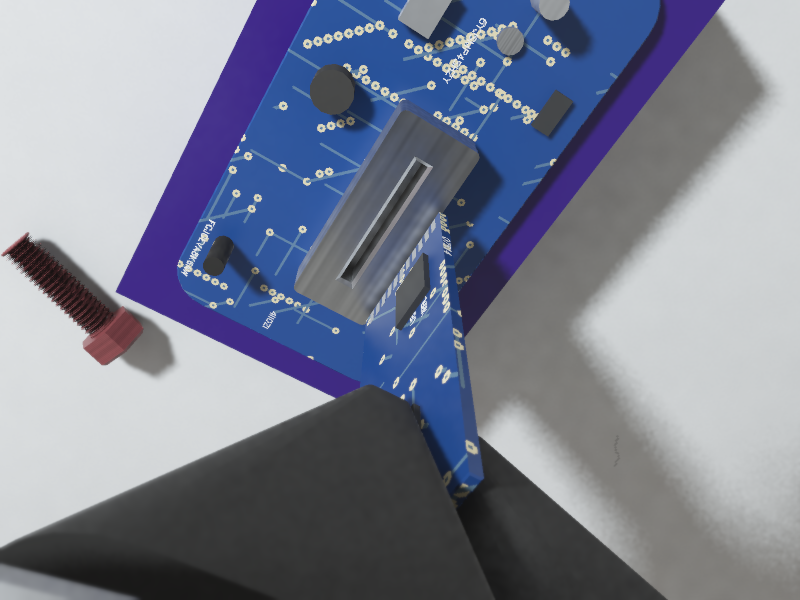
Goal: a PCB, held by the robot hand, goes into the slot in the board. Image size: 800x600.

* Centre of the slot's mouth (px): [382, 225]
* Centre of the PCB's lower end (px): [405, 270]
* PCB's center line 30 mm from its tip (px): [405, 366]
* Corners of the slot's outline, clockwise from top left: [416, 161], [427, 168], [351, 284], [340, 278]
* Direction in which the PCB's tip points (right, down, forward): [0.01, -0.47, 0.88]
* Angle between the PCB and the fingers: 1°
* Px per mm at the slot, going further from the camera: 5.5
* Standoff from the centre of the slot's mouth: 1.2 mm
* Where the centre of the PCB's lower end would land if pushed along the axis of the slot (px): [405, 267]
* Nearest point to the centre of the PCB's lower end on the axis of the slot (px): [382, 228]
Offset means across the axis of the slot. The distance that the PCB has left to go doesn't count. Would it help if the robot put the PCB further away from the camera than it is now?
No
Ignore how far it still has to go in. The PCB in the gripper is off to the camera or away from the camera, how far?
Away from the camera, 7.8 mm.
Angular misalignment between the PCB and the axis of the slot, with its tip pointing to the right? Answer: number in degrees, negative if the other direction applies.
1
